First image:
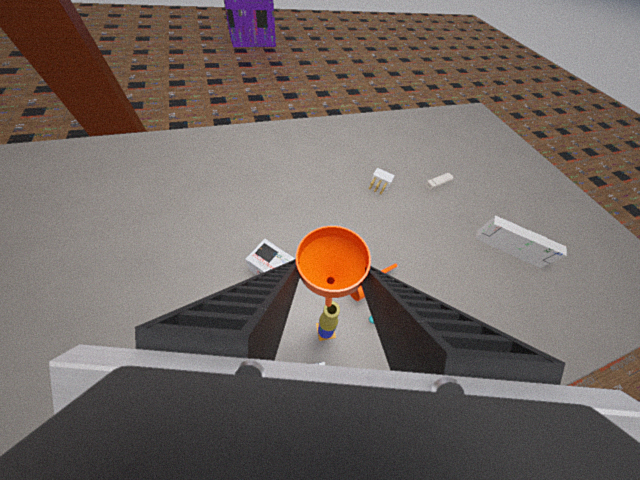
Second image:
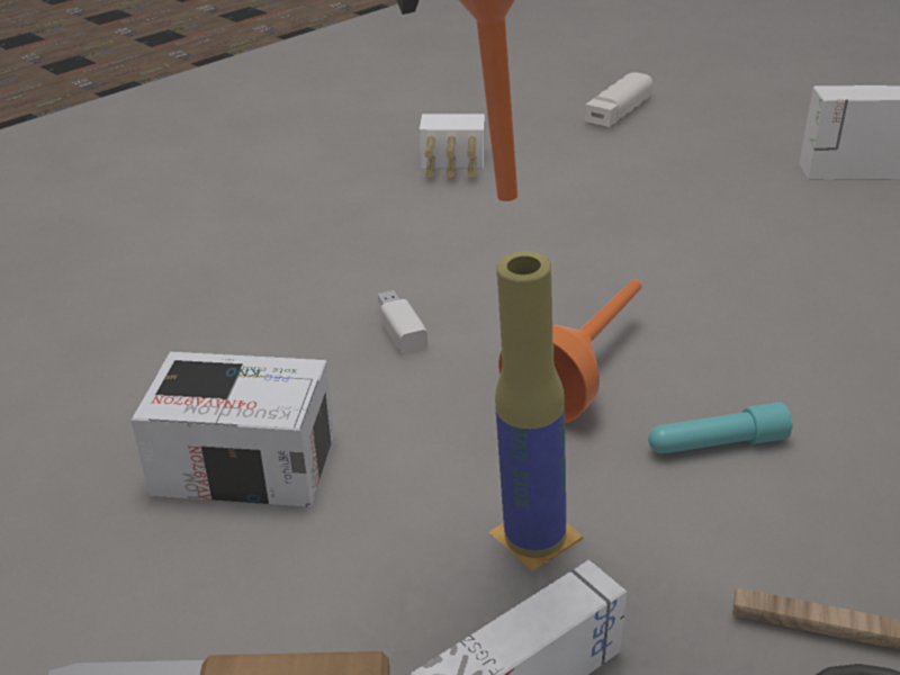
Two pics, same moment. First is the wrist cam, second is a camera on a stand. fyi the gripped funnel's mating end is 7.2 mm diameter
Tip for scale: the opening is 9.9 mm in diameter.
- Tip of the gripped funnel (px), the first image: [328, 303]
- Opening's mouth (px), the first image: [331, 309]
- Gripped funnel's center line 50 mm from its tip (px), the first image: [330, 280]
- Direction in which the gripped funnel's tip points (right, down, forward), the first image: [0.00, 0.54, 0.84]
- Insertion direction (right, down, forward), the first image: [-0.03, 0.51, 0.86]
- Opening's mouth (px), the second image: [523, 265]
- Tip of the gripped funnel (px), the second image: [507, 196]
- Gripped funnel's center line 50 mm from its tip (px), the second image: [490, 16]
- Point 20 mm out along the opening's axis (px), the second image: [521, 205]
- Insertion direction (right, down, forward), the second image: [0.08, 0.79, 0.60]
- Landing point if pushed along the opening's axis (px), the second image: [511, 273]
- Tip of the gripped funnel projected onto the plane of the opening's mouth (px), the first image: [326, 310]
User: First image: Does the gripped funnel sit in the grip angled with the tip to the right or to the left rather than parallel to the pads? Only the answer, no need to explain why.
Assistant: Right
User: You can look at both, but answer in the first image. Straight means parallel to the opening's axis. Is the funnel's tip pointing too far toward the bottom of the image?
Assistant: Yes
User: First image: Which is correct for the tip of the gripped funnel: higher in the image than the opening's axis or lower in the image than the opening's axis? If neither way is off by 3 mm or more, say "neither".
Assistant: neither
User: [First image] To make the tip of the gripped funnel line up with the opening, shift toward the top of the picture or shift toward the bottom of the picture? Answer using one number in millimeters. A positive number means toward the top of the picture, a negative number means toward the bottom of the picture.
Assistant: 1.5
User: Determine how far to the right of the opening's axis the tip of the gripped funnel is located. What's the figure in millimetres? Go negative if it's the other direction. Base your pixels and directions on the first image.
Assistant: -4.9
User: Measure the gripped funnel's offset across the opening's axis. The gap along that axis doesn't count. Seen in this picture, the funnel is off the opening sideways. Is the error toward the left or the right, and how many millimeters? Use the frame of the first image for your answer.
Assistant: Toward the left, 4.9 mm
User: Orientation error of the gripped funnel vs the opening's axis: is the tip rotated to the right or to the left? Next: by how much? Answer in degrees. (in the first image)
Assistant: Right, 1°
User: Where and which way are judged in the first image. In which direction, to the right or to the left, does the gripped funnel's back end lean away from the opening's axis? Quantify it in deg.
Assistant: Left, 1°
